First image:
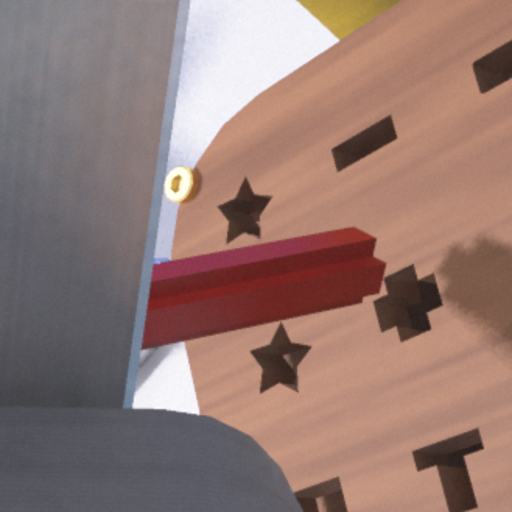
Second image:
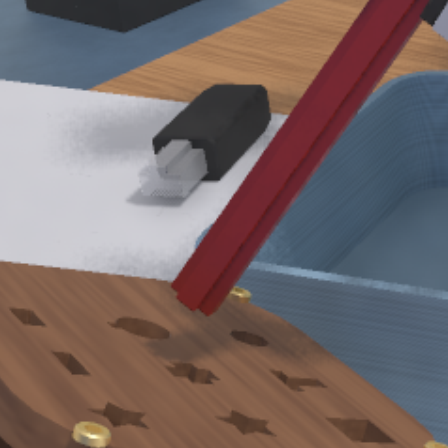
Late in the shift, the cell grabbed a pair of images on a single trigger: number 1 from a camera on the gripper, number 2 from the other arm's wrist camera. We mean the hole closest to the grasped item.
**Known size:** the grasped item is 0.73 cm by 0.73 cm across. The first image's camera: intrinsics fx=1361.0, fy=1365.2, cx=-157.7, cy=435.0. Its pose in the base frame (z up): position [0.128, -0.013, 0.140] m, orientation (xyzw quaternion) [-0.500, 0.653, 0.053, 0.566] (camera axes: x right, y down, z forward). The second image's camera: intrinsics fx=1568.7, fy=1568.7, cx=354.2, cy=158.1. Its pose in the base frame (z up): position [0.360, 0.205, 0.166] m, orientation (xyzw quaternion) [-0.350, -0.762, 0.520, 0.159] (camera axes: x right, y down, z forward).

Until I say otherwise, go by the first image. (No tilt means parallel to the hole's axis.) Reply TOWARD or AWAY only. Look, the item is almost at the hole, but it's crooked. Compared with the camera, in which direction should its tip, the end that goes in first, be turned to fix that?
AWAY

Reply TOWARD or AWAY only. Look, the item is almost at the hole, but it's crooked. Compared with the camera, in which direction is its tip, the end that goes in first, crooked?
TOWARD

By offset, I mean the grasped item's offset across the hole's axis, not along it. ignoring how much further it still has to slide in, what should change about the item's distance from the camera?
make it farther

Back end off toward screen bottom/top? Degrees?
Toward screen bottom, 18°

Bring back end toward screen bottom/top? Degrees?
Toward screen top, 18°
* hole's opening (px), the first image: (407, 303)
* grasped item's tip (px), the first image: (359, 264)
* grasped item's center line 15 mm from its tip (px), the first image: (243, 287)
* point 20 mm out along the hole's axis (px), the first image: (288, 280)
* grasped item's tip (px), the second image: (192, 299)
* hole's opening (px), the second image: (192, 373)
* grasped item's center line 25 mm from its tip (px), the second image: (286, 166)
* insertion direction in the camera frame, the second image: [-0.29, 0.95, 0.16]
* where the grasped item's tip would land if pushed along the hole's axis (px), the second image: (173, 366)
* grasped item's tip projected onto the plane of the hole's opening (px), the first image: (419, 277)

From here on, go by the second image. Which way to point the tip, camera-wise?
Toward the camera.

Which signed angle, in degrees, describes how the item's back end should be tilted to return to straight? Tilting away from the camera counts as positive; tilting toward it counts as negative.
+9°
